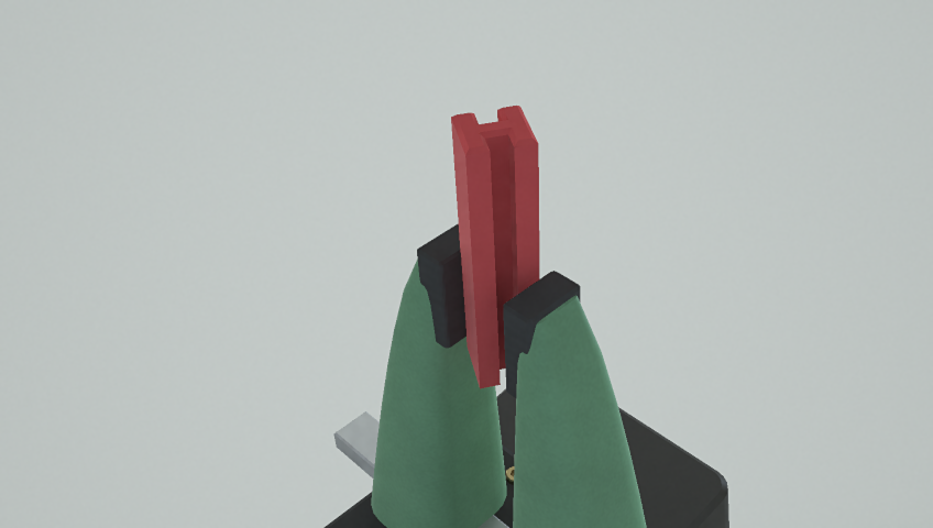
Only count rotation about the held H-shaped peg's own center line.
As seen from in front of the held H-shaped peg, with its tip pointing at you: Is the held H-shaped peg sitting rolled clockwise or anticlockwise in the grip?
clockwise

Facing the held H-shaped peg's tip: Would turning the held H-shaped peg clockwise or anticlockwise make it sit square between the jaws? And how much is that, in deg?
32° anticlockwise

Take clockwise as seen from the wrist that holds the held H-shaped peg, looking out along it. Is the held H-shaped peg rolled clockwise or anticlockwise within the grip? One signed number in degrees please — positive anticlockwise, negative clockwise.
32

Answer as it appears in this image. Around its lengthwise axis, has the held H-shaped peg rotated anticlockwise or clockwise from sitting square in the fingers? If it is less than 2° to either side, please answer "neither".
clockwise
